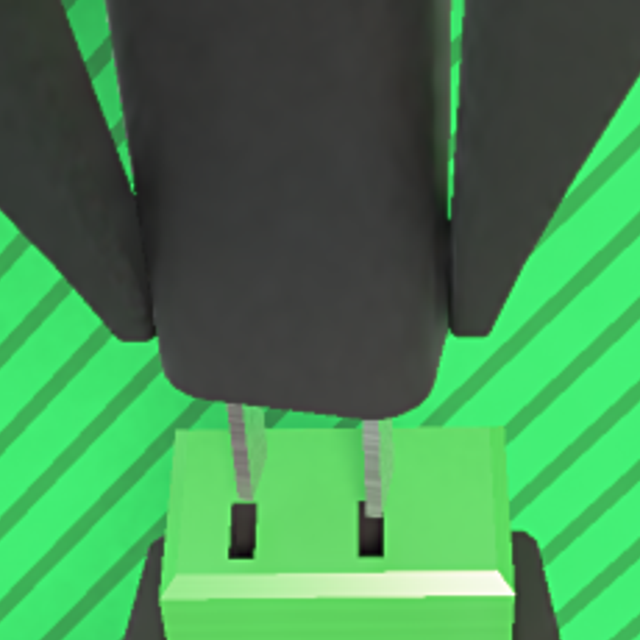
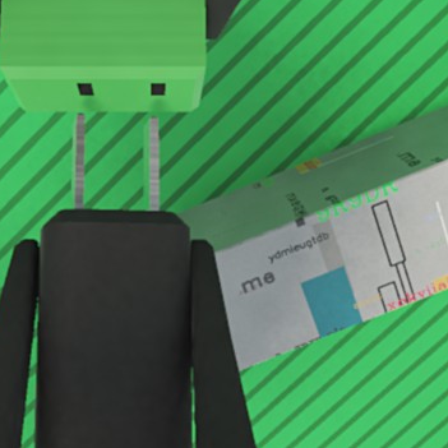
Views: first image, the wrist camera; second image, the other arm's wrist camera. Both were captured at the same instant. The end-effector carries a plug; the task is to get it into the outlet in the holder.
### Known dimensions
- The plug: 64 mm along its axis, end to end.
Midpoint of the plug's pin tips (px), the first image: (316, 487)
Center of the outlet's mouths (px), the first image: (306, 529)
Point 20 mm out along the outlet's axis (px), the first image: (295, 388)
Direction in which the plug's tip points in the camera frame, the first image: [0.01, 0.64, 0.77]
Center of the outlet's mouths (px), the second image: (121, 89)
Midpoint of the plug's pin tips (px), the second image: (115, 119)
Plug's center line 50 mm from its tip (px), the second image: (112, 418)
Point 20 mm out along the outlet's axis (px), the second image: (120, 202)
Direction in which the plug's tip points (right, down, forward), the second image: [0.00, -0.97, 0.23]
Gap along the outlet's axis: 0.50 cm
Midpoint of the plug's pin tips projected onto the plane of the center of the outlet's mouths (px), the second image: (115, 91)
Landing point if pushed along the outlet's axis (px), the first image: (318, 521)

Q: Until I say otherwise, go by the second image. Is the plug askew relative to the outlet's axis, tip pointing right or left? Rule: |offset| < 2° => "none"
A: none

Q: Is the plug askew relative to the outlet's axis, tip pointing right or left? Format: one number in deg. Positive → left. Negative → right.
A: 0.1

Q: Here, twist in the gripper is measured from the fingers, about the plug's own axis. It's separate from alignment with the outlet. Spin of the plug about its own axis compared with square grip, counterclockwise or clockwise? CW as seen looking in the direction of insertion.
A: Clockwise

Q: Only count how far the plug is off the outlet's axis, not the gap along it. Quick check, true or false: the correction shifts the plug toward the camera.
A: True

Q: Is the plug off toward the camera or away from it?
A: away

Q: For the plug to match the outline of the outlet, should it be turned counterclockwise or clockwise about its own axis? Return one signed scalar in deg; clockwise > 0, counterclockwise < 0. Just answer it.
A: -10.8

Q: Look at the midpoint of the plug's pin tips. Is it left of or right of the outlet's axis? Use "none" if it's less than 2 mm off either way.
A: none

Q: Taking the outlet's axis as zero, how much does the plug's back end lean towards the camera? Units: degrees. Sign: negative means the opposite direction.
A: -0.8
